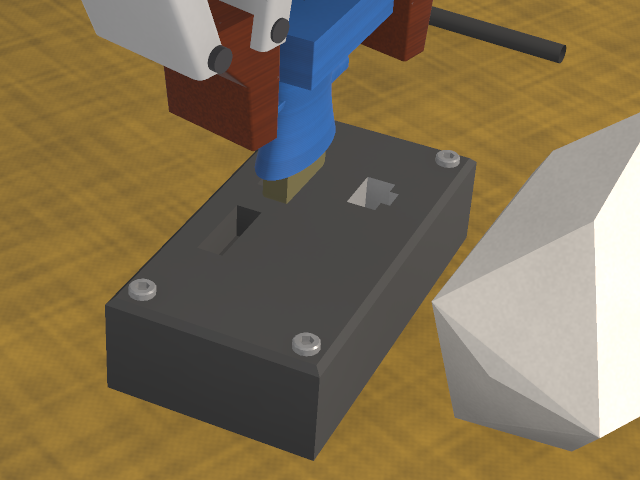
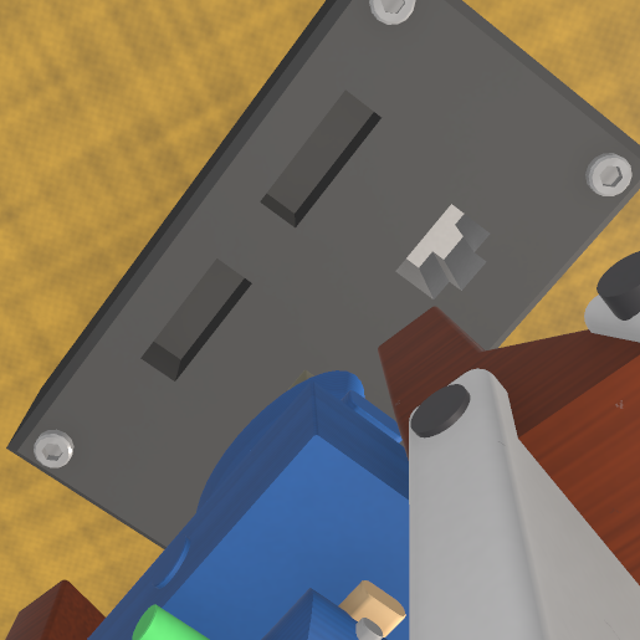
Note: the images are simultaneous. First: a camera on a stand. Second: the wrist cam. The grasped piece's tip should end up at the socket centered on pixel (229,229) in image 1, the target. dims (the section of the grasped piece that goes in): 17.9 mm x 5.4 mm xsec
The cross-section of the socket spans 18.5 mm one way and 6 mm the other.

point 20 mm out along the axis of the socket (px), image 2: [181, 379]

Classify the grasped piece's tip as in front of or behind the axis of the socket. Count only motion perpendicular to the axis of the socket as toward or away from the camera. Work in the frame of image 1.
in front

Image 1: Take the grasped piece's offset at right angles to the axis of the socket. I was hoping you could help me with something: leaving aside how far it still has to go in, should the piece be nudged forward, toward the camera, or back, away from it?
back

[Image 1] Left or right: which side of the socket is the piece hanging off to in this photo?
right

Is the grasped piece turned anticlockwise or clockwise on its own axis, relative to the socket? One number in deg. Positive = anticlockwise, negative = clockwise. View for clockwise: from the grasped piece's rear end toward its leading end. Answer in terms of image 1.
-1
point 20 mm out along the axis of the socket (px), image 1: [232, 150]
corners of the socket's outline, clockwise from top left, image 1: [237, 205], [261, 212], [222, 255], [197, 247]
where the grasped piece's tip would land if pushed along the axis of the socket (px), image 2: [278, 376]
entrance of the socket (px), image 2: [195, 321]

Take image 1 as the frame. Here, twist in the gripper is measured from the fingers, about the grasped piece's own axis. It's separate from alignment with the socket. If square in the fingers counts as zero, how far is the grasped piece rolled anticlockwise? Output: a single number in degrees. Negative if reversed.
13
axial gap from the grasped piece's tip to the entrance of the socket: 16.9 mm
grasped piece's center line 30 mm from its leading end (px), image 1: [301, 51]
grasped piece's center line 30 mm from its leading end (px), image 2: [277, 575]
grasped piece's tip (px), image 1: [294, 180]

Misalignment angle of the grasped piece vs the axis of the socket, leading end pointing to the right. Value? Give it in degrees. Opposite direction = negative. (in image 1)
0
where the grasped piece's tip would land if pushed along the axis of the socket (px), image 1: [290, 247]
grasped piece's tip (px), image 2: [278, 431]
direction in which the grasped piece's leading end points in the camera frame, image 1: [-0.06, 0.82, 0.57]
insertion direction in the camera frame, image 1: [-0.06, 0.82, 0.57]
